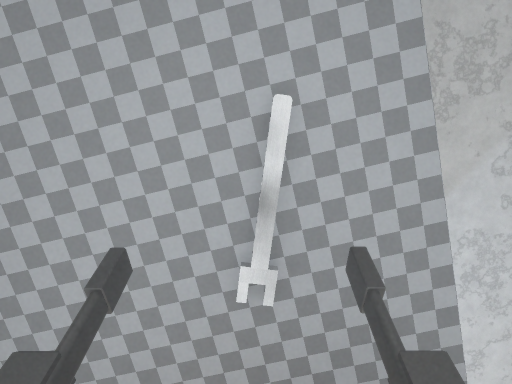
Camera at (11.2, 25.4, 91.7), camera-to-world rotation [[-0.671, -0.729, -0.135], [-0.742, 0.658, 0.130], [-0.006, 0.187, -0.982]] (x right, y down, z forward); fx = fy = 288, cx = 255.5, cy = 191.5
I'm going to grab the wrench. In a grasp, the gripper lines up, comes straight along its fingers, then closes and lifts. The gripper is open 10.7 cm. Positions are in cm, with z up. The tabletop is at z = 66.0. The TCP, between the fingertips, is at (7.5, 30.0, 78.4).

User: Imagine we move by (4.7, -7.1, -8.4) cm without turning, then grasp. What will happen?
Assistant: The fingers miss it, and close on air.

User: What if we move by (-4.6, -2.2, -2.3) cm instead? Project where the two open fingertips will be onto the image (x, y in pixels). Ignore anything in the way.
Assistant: (230, 274) and (415, 273)

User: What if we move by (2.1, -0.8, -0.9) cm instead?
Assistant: (118, 214) and (328, 213)

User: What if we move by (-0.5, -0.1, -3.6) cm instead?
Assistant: (162, 239) and (335, 238)
